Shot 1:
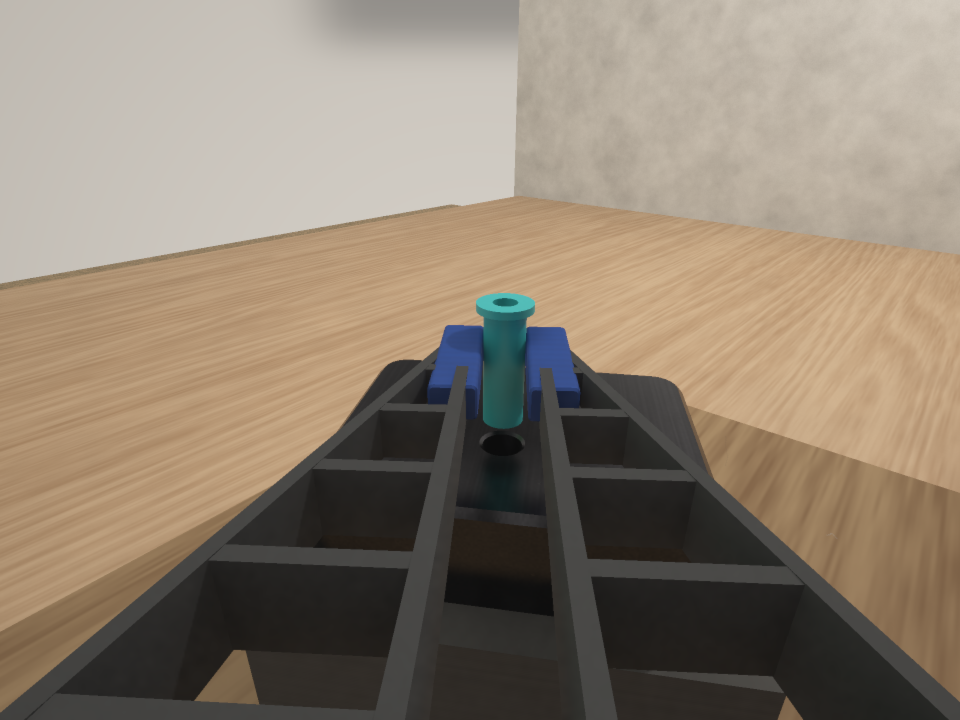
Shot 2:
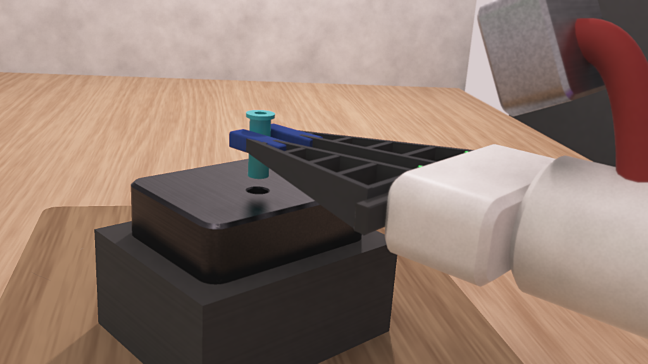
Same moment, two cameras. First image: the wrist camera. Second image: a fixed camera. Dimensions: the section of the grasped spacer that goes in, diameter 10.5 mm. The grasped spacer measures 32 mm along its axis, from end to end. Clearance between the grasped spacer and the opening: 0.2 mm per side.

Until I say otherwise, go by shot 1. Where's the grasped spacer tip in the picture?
(502, 418)
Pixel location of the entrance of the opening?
(502, 442)
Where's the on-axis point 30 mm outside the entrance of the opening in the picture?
(504, 340)
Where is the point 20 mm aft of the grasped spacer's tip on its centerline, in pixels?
(504, 348)
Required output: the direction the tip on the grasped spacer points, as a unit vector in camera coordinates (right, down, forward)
[0.00, 0.91, 0.42]
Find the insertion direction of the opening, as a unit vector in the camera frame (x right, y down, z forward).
[0.00, 0.91, 0.42]
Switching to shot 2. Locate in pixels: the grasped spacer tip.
(258, 175)
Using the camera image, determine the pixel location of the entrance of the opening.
(257, 190)
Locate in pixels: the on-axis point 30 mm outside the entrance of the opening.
(259, 132)
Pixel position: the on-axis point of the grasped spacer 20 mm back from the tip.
(259, 137)
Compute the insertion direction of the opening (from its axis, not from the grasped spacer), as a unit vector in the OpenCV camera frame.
[-0.06, 0.95, 0.31]
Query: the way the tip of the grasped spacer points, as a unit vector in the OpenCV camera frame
[-0.06, 0.95, 0.31]
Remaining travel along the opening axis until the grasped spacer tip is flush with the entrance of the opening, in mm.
8 mm
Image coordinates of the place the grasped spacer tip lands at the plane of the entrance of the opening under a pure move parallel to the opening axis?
(257, 190)
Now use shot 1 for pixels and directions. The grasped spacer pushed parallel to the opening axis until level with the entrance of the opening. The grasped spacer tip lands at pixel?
(502, 442)
